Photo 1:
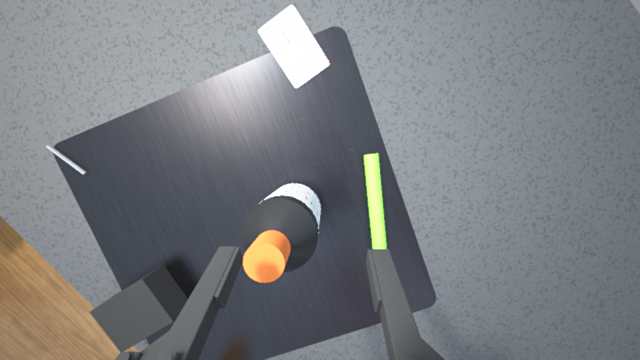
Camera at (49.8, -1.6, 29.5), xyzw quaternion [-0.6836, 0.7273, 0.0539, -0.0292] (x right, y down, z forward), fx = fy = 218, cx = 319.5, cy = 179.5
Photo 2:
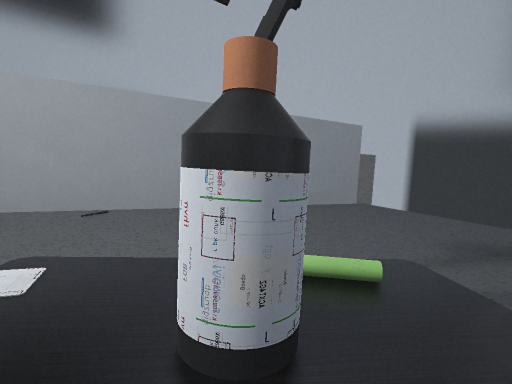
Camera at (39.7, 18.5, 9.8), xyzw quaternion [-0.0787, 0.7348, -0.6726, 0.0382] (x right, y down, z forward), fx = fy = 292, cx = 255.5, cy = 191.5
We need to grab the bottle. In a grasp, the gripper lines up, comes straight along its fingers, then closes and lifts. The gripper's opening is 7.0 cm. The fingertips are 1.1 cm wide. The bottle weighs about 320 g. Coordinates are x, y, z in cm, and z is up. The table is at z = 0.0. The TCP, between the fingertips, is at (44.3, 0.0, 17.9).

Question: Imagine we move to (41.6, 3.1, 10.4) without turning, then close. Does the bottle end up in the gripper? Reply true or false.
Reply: true
